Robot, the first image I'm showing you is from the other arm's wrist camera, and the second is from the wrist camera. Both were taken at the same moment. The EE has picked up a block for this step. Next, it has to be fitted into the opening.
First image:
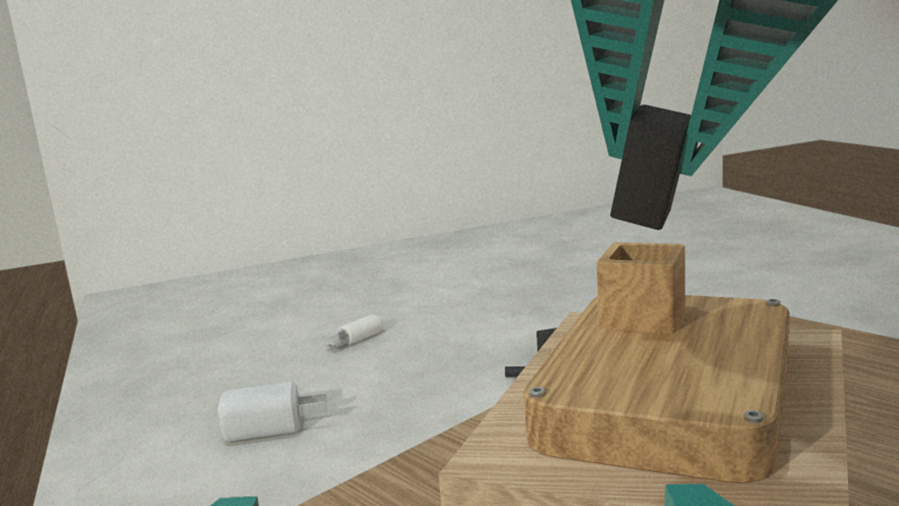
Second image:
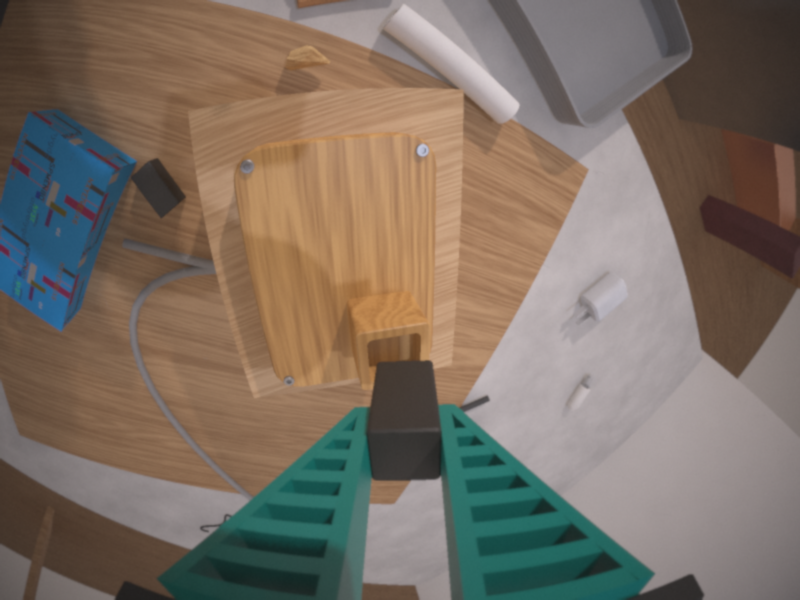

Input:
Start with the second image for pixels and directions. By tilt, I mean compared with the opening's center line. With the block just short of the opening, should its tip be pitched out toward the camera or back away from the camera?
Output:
Out toward the camera
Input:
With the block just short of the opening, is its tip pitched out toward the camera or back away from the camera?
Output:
Back away from the camera
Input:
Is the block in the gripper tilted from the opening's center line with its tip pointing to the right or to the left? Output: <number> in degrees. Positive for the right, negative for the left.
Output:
12
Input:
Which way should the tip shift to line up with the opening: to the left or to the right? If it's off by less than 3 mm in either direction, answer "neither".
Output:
neither
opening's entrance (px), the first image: (641,252)
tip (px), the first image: (640,213)
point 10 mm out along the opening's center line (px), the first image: (640,223)
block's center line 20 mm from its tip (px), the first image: (653,159)
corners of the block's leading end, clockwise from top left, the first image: (622,197), (669,210), (659,230), (610,217)
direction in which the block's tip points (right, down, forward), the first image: [-0.08, 0.85, 0.52]
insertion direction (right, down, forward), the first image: [0.08, 0.96, 0.27]
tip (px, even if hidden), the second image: (405,384)
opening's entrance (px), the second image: (395,358)
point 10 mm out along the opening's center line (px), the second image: (402,376)
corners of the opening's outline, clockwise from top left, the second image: (366,341), (421,332), (420,373), (370,383)
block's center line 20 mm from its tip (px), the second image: (405,422)
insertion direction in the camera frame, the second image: [-0.25, -0.47, 0.84]
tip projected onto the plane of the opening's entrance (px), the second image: (395,358)
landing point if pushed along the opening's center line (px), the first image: (641,252)
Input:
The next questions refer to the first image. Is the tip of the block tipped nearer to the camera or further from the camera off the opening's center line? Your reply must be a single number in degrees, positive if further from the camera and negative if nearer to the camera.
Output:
14
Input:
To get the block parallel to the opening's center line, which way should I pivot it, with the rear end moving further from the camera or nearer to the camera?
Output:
further
